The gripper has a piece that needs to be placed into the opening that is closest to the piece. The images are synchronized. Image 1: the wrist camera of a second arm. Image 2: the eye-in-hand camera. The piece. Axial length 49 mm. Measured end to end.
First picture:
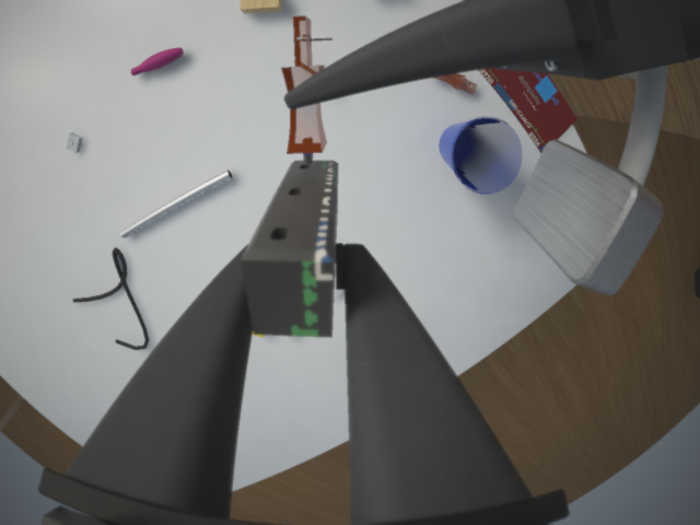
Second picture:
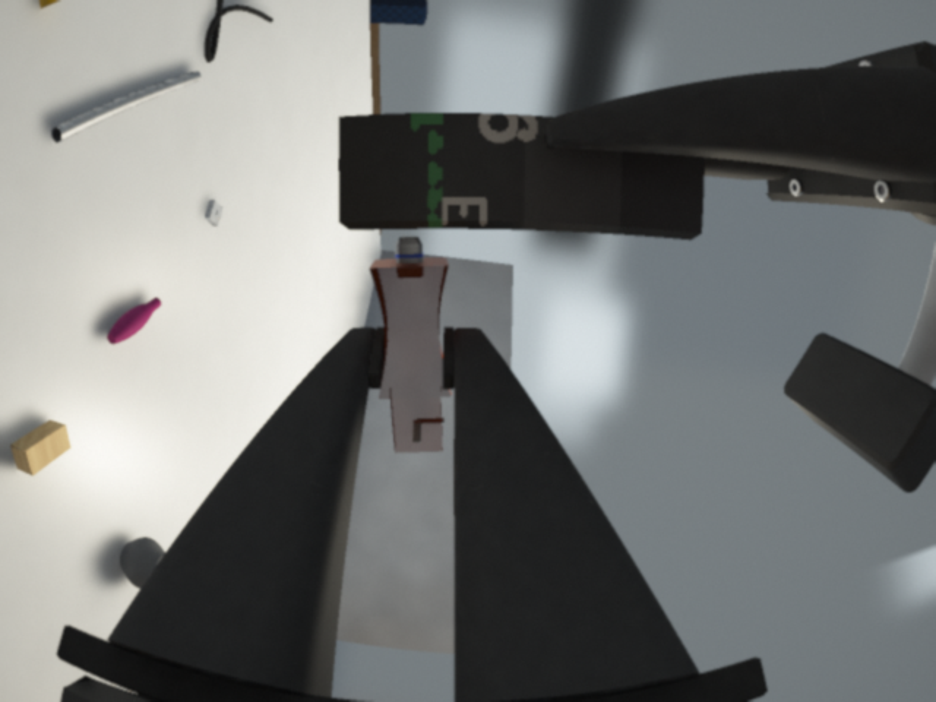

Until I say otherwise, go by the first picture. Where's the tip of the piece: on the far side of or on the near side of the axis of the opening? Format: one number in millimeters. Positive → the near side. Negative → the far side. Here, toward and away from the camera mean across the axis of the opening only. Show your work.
The first picture: tip at (308,162), opening at (305,166)
The second picture: tip at (408,236), opening at (403,227)
Let g be the gap along the axis, d the offset away from the first picture's camera, and s the offset to the right in the first picture
s ≈ 1.3 mm
In the first picture it looks 1.3 mm out along the axis: 0.96 g + 0.27 d = 1.3
In the second picture it looks 1.1 mm across the axis (right is positive): -0.98 d - 0.2 s = 1.1
Solving: g = 1.7 mm, d = -1.4 mm
So: 1.4

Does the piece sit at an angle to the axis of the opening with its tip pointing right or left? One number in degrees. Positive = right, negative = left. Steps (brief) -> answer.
Tip at (308,162)
30 mm back along its center line: (304,74)
If it were straight, that would be at (308,74)
The difference has a component of 3.9 px left
At about 3.16 px/mm, that's 3.9 / 3.16 = 1.2 mm
Its tail end leans asin(1.2 / 30) = 2° that way, so its tip points right
So: 2

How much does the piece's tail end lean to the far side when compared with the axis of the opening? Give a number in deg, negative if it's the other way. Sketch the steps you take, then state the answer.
If it were straight, the piece would be seen about 75° from end-on
It's seen about 74° from end-on
Its tail end leans 75 - 74 = 1° to the near side, so its tip points to the far side
So: -1

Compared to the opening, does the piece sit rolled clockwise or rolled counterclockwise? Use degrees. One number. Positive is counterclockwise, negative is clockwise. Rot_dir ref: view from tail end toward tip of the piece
-3

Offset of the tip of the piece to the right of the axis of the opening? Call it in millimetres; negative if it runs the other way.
1.3

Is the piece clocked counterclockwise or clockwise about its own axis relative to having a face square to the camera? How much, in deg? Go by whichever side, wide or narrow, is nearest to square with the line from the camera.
Can't tell exactly from this view: somewhere between 22° clockwise and 10° counterclockwise. I'd look again from closer, or from another side.

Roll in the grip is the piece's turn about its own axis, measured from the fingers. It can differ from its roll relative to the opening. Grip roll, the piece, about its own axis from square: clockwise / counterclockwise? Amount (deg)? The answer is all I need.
4° clockwise
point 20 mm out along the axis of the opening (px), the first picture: (304,109)
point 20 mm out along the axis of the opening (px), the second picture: (404,322)
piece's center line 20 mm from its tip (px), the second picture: (412,331)
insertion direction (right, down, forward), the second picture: [0.01, -0.96, -0.28]
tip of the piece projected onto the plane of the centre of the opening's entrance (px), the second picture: (408,227)
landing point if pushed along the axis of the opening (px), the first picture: (308,167)
